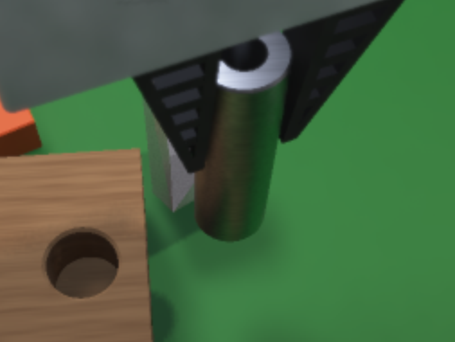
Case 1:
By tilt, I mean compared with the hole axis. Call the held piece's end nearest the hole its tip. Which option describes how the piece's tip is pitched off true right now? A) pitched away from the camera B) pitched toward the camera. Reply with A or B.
B

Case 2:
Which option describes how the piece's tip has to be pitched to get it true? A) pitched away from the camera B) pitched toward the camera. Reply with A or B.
A

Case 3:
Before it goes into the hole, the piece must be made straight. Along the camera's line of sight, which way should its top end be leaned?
Toward the camera

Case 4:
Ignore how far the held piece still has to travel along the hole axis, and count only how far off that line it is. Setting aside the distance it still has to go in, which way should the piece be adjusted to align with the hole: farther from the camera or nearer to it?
Nearer

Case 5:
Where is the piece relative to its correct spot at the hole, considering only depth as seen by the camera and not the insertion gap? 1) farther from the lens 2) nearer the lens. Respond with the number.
1

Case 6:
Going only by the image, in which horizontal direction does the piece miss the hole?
Rightward
